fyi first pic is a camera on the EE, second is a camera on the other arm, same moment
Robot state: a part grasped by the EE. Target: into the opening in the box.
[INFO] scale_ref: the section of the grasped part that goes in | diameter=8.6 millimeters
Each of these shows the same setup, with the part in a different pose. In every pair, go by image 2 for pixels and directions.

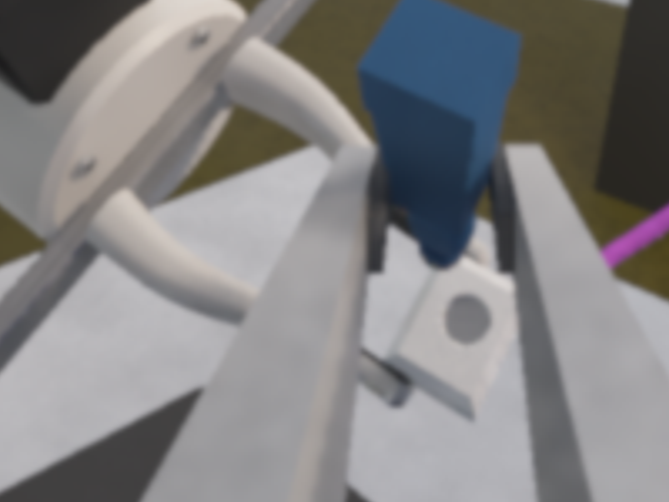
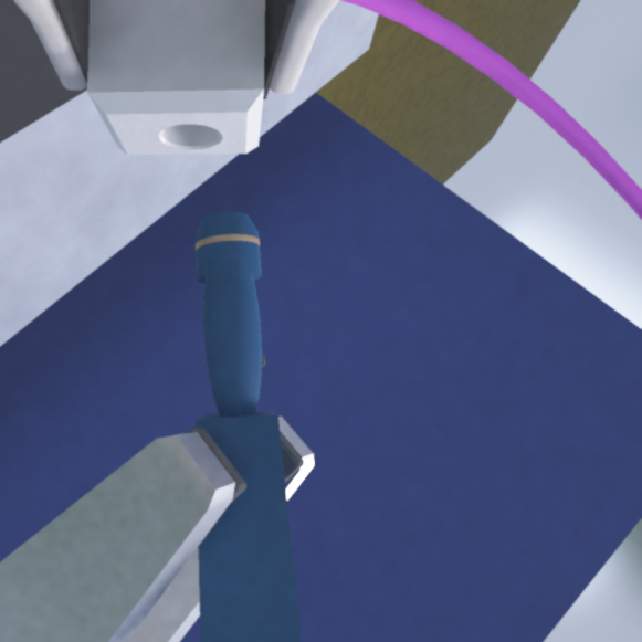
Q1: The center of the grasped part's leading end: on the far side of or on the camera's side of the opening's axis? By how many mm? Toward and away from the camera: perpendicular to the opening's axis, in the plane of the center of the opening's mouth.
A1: camera's side, 8.6 mm
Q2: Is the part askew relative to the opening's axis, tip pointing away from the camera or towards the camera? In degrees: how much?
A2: away, 3°
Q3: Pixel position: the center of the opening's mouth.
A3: (190, 137)
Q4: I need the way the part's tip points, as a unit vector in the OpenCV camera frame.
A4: [-0.06, -0.99, 0.09]

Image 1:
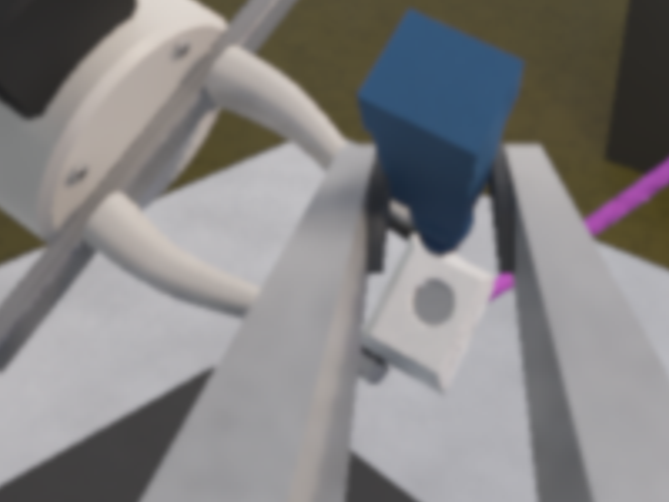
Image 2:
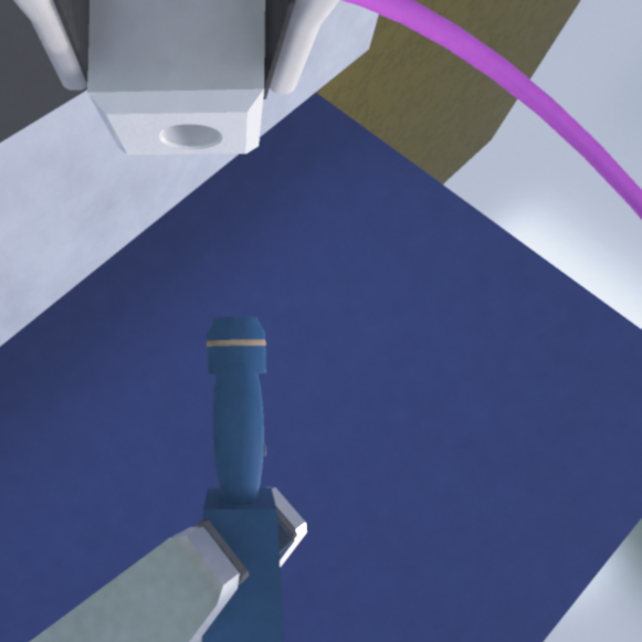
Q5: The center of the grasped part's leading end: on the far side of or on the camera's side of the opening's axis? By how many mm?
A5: camera's side, 1.3 mm
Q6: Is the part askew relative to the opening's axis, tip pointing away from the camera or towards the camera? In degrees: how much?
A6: towards, 1°
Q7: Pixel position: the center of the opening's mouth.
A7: (190, 137)
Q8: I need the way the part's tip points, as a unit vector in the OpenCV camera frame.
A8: [-0.02, -1.00, 0.03]

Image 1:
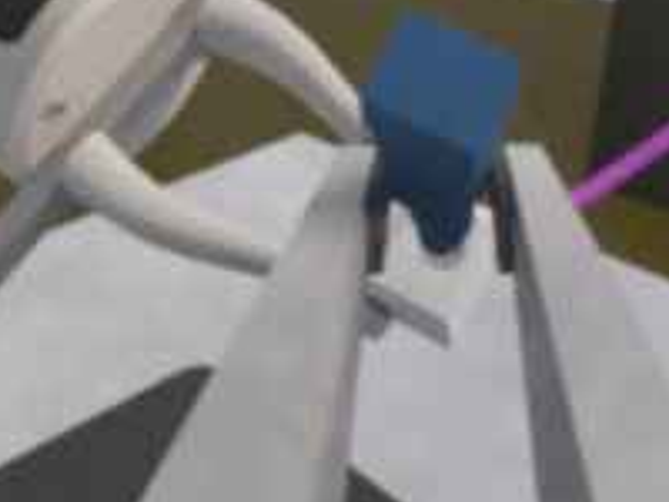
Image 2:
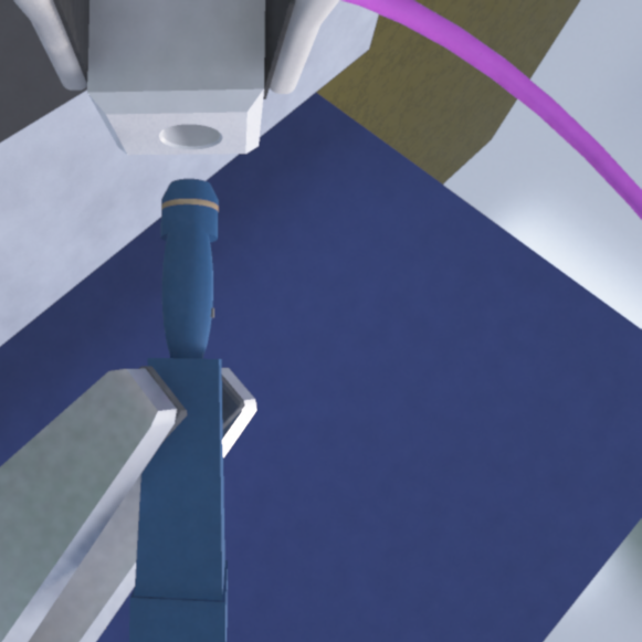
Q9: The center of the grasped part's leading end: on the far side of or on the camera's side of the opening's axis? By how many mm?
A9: 0.0 mm
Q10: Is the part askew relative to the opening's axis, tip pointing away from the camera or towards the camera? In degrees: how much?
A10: 0°
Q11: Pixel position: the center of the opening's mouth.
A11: (190, 137)
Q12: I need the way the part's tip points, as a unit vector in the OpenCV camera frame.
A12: [0.02, -1.00, 0.04]

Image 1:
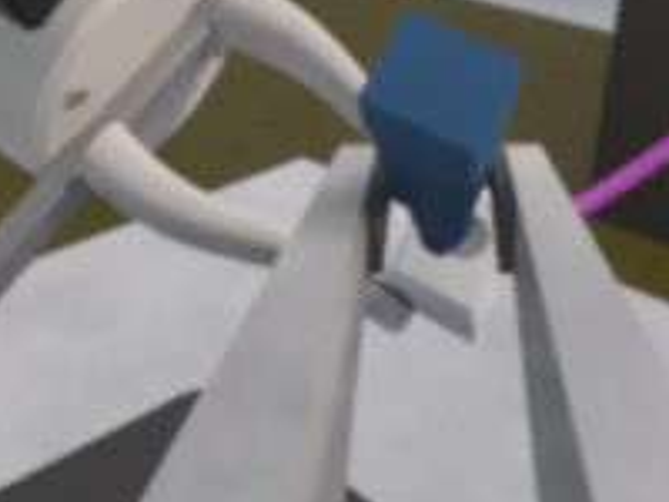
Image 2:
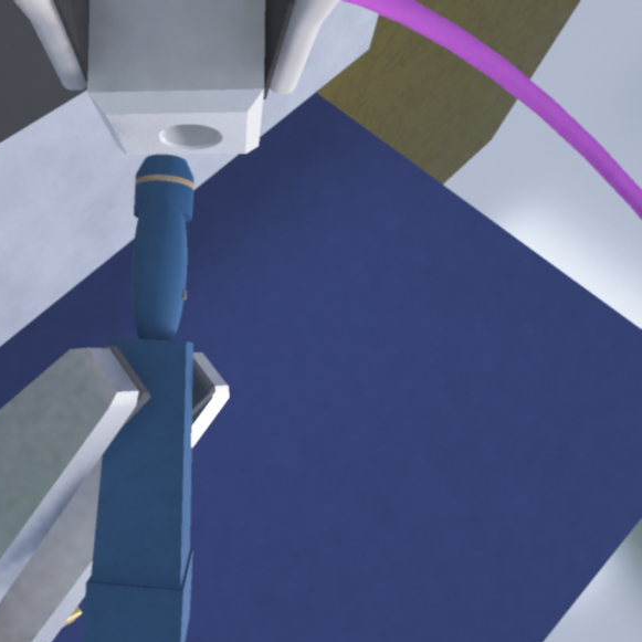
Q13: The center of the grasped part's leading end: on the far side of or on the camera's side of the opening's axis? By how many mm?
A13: camera's side, 2.8 mm
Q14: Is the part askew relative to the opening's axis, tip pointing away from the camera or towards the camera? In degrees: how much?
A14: towards, 1°
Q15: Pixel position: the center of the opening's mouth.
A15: (190, 137)
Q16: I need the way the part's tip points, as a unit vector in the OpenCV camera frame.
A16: [0.05, -1.00, 0.03]

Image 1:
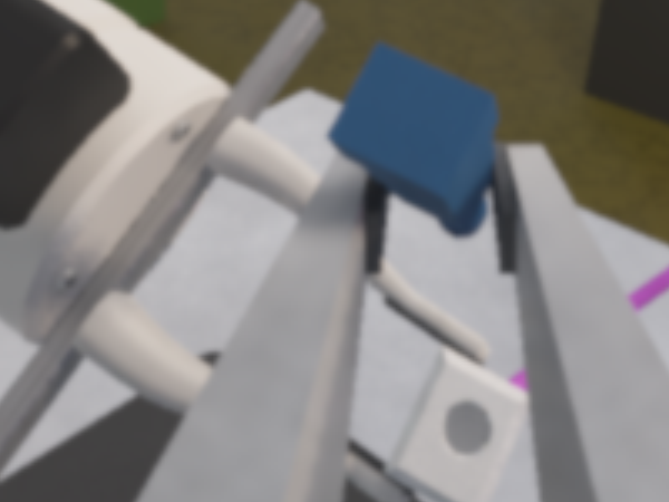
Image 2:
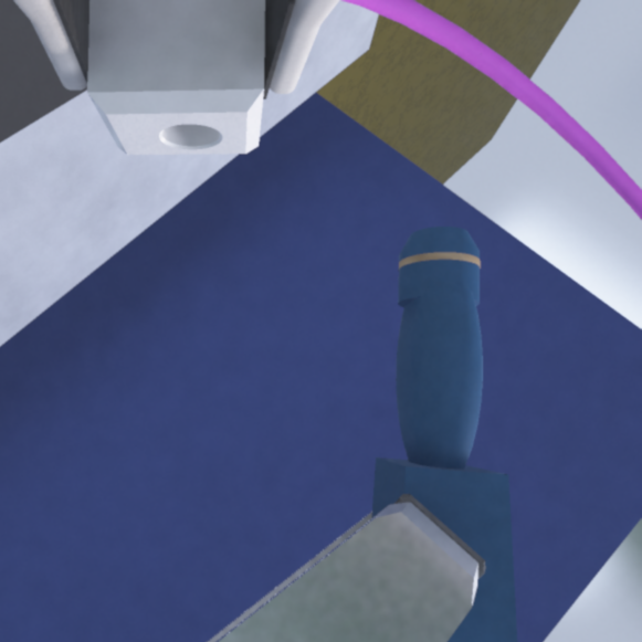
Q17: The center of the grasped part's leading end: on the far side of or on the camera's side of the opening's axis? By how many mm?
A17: camera's side, 13.3 mm
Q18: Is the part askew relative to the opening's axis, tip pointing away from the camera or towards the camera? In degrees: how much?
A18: away, 6°
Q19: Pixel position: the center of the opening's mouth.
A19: (190, 137)
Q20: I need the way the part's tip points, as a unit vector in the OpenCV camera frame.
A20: [0.07, -0.99, 0.14]

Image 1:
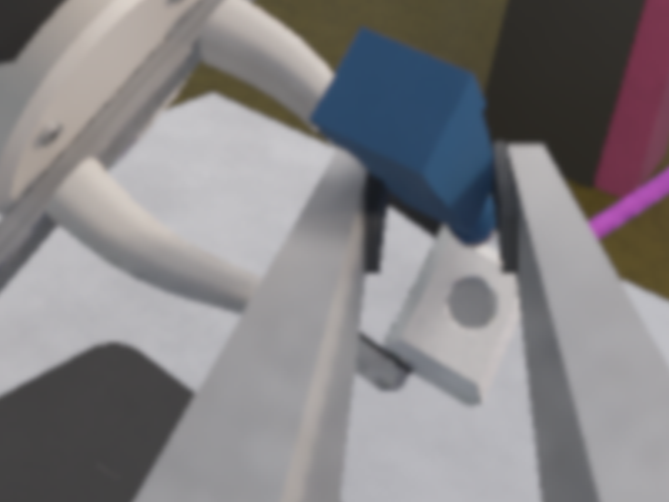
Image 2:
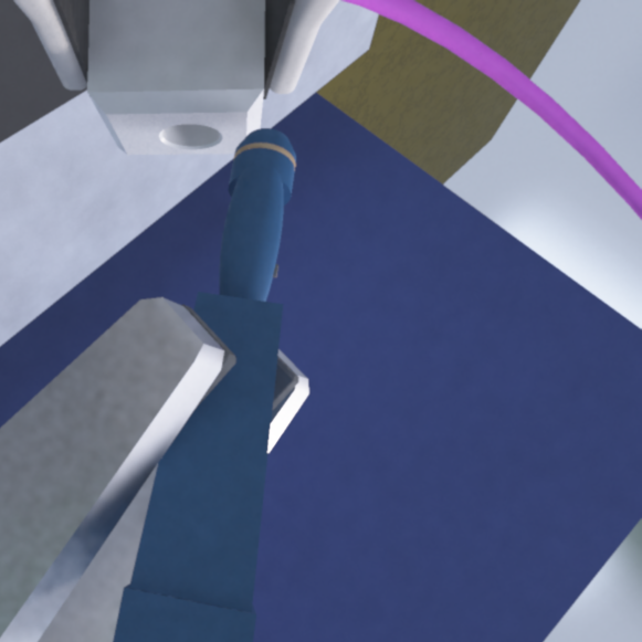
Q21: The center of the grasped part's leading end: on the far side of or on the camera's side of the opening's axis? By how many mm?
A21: camera's side, 5.7 mm
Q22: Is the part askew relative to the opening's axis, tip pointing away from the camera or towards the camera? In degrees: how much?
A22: away, 16°
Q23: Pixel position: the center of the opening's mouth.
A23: (190, 137)
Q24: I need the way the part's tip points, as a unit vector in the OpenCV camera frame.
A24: [0.18, -0.93, 0.31]
